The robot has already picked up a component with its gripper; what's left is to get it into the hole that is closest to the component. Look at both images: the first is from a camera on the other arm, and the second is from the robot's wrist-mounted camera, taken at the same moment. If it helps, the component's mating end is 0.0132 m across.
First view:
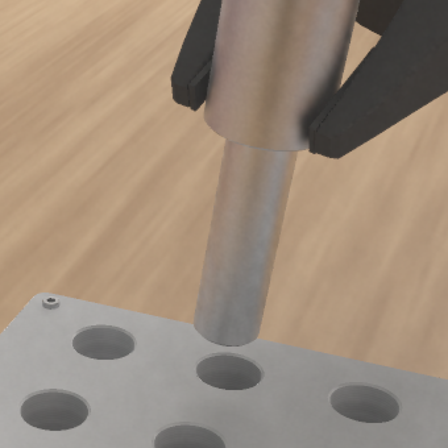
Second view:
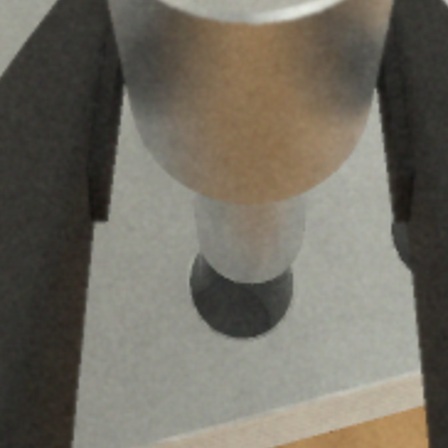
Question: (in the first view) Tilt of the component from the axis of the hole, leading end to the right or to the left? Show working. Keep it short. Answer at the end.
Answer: Leading end at (225, 330)
50 mm back along its center line: (270, 99)
If it were straight, that would be at (248, 92)
The difference has a component of 22.5 px to the right
At about 5.67 px/mm, that's 22.5 / 5.67 = 4.0 mm
Its back end leans asin(4.0 / 50) = 5° that way, so its leading end points to the left
=> Left

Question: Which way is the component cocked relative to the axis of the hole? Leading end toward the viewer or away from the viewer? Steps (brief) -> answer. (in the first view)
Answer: Leading end at (225, 330)
50 mm back along its center line: (270, 99)
If it were straight, that would be at (248, 92)
The difference has a component of 4.0 px toward the viewer
At about 1.89 px/mm, that's 4.0 / 1.89 = 2.1 mm
Its back end leans asin(2.1 / 50) = 2° that way, so its leading end points away from the viewer
=> Away

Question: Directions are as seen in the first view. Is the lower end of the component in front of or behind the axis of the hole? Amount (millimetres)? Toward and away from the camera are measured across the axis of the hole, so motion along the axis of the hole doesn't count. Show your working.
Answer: The first view: leading end at (225, 330), hole at (228, 370)
The second view: leading end at (250, 228), hole at (242, 280)
Let g be the gap along the axis, d the offset away from the first view's camera, and s the offset to the right in the first view
s ≈ -1.5 mm
In the first view it looks 8.0 mm out along the axis: 0.84 g + 0.54 d = 8.0
In the second view it looks 5.9 mm out along the axis: 0.26 g - 0.68 d - 0.68 s = 5.9
Solving: g = 11.3 mm, d = -2.8 mm
=> In front, 2.8 mm
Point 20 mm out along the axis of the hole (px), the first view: (237, 286)
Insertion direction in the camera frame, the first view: [0.00, 0.88, 0.47]
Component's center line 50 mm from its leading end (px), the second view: (250, 60)
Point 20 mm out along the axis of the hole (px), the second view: (256, 234)
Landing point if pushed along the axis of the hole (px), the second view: (242, 254)
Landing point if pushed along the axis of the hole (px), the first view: (220, 377)
